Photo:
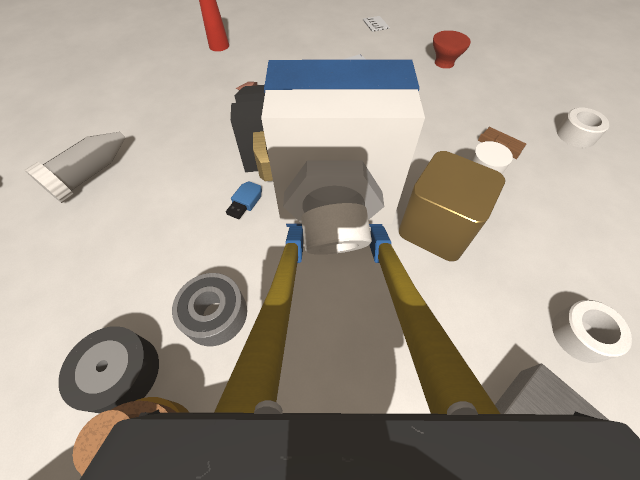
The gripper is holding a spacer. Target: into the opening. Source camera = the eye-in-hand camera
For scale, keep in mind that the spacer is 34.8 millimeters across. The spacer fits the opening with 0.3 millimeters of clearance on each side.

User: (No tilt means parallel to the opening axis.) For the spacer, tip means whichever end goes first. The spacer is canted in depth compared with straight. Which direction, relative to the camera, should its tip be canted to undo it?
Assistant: Away from the camera

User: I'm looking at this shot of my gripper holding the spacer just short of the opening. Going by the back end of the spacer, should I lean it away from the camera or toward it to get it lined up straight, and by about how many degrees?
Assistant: Toward the camera, 20.4°

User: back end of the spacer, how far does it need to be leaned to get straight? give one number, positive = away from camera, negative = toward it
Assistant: -20.4°

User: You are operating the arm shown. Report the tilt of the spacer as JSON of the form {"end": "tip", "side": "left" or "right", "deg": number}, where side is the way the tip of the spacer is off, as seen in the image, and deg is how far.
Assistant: {"end": "tip", "side": "left", "deg": 6.3}

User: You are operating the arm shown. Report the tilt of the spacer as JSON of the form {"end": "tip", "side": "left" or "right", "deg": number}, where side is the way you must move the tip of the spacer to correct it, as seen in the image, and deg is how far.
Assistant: {"end": "tip", "side": "right", "deg": 6.3}

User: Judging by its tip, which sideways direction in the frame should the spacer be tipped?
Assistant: Right

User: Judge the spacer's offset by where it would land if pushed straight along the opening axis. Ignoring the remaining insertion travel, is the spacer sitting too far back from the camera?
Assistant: No.
